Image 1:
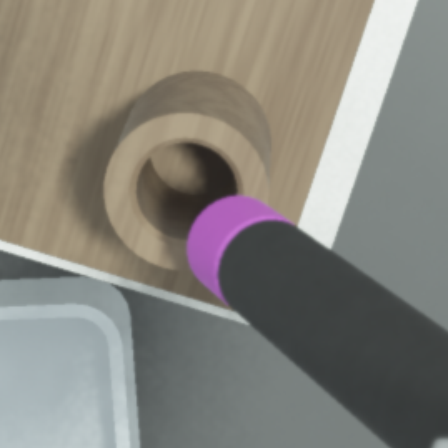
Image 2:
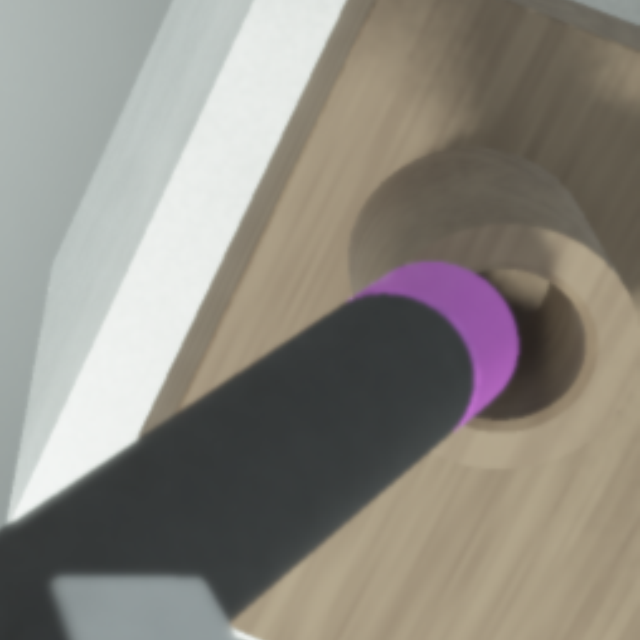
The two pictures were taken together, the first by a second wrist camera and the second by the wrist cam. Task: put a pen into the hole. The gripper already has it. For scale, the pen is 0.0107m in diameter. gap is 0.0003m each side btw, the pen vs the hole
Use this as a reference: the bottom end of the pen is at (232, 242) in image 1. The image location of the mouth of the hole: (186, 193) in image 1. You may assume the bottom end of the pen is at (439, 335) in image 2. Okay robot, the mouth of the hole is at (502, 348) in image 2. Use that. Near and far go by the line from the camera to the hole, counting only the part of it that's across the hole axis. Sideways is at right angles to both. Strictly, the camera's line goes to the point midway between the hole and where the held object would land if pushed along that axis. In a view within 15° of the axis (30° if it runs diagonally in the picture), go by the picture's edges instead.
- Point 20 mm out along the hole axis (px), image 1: (174, 243)
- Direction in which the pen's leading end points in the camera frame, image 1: [-0.44, -0.26, 0.86]
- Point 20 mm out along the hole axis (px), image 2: (537, 438)
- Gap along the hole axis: 9.0 mm
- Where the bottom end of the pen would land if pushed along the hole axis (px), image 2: (428, 299)
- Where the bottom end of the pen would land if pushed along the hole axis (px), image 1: (235, 219)

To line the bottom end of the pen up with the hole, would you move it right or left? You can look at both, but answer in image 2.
Right

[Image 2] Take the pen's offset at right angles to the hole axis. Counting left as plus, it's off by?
3.6 mm

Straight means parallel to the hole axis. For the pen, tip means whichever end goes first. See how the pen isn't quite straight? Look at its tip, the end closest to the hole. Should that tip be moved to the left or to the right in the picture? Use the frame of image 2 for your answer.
Left

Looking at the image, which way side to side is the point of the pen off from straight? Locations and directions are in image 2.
Right

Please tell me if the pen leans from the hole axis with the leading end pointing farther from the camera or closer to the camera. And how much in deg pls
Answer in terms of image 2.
Farther, 9 deg

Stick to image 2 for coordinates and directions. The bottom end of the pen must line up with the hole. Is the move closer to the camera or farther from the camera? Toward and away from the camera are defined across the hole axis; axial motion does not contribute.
Farther

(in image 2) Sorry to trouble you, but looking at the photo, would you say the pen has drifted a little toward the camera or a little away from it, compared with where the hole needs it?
toward

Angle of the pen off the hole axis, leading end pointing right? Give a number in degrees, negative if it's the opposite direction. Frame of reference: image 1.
-21
